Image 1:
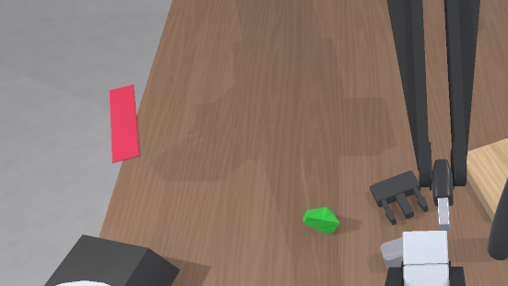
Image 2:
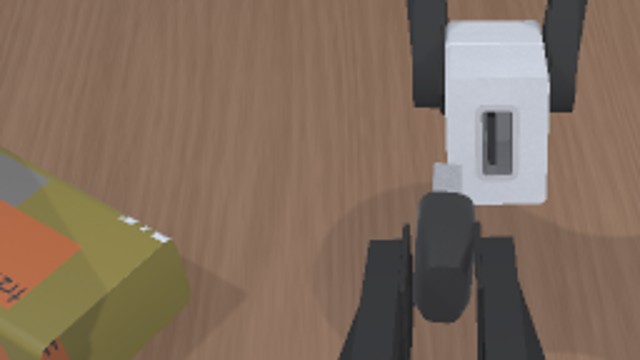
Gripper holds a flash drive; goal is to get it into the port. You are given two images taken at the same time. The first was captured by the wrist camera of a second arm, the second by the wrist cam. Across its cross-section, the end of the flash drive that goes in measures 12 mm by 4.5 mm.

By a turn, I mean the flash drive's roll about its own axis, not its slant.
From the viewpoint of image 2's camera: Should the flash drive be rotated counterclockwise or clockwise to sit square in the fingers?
counterclockwise
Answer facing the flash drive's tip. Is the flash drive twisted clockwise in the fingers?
no
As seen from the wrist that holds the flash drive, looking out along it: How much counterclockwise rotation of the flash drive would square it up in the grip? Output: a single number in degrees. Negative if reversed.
7
